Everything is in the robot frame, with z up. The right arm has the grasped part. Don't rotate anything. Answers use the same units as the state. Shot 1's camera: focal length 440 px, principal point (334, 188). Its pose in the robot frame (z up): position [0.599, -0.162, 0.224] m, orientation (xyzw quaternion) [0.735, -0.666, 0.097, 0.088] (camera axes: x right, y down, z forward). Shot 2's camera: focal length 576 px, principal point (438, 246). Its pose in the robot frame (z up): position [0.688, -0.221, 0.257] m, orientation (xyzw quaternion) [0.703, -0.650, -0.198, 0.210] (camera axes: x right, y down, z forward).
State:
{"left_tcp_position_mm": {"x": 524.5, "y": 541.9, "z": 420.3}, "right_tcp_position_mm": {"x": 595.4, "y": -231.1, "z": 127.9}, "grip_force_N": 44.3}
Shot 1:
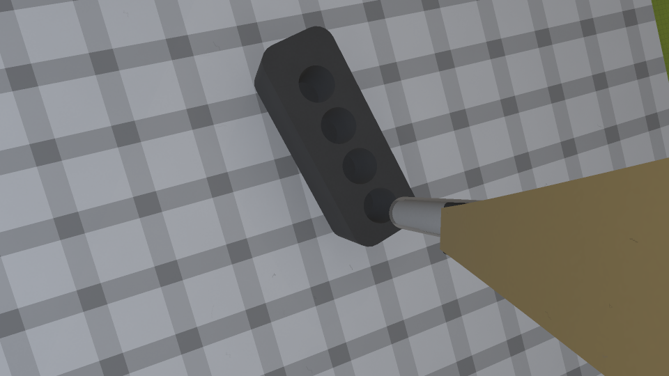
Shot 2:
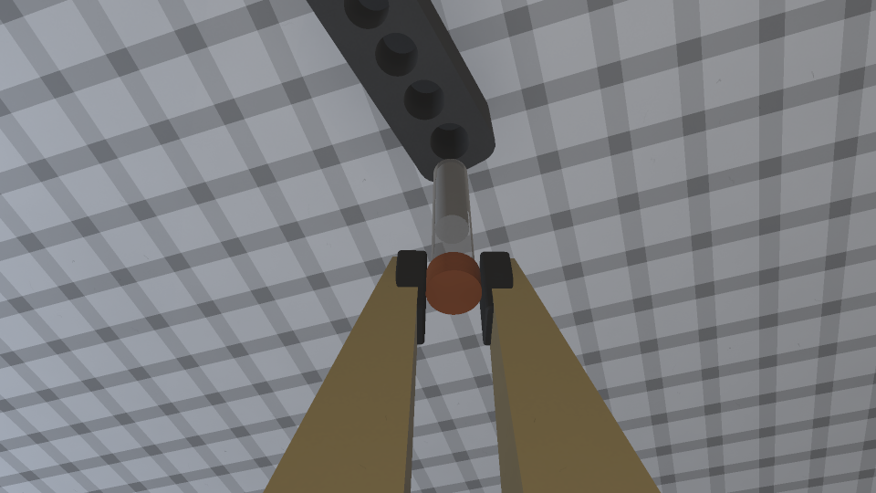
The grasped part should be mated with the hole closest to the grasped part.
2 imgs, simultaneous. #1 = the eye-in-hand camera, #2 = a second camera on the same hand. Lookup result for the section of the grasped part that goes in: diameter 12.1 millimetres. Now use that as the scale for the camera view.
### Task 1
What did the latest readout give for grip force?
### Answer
44.3 N
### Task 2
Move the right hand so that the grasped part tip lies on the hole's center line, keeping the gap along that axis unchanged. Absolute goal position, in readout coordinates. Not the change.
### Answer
{"x": 597.2, "y": -231.0, "z": 127.9}
